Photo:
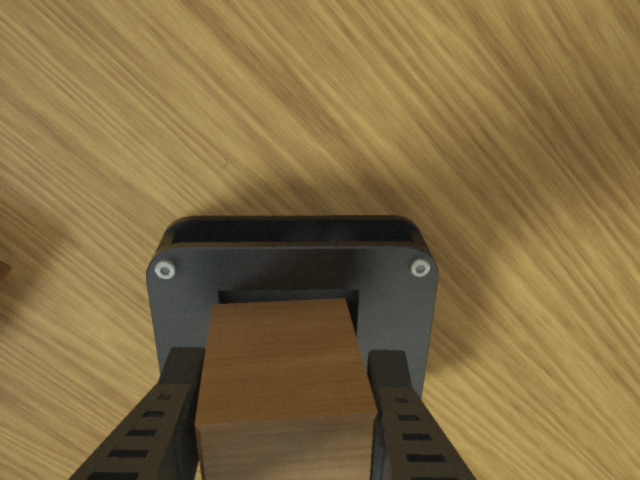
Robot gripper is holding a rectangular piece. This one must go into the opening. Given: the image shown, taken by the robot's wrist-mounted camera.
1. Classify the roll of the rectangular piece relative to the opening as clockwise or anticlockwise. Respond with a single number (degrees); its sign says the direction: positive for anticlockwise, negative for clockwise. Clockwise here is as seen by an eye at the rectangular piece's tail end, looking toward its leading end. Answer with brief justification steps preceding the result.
Across its leading end, its midline runs from x=218, y=332 to x=339, y=325
Matched to the opening, that would run from x=218, y=331 to x=339, y=326
So it's rolled about 0°
Final answer: 0
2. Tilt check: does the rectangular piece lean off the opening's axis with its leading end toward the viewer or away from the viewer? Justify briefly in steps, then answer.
If it were straight, the rectangular piece would be seen about 36° from end-on
It's seen about 34° from end-on
Its tail end leans 36 - 34 = 2° toward the viewer, so its leading end points away from the viewer
Final answer: Away
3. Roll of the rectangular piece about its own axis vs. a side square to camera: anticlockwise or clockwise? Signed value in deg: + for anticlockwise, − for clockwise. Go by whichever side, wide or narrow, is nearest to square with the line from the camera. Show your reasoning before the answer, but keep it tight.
Across its leading end, its midline runs from x=218, y=332 to x=339, y=325
Square to the camera, that would run from x=218, y=333 to x=339, y=324
So it's rolled about 2° clockwise
Final answer: -2
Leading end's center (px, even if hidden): x=279, y=329
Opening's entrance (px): x=289, y=323
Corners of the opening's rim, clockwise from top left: x=217, y=290, x=359, y=289, x=355, y=354, x=222, y=356
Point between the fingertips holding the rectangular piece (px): x=288, y=377
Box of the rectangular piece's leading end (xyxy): [216, 299, 340, 357]
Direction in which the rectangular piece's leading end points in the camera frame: [-0.10, -0.42, 0.90]
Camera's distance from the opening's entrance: 14.1 cm
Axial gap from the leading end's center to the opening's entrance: 2.3 mm
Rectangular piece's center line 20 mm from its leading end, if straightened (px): x=278, y=382
